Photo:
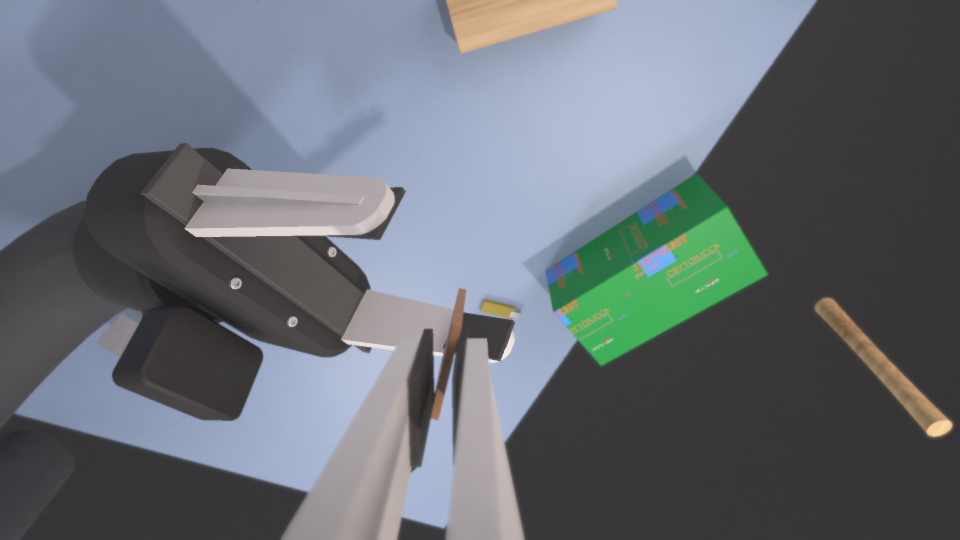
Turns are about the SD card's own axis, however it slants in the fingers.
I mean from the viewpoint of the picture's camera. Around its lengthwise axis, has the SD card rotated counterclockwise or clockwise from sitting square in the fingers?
clockwise

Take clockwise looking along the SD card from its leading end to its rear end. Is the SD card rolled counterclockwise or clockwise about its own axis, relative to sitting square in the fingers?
counterclockwise

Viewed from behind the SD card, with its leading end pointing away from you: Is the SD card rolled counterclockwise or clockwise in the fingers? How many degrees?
clockwise, 14°
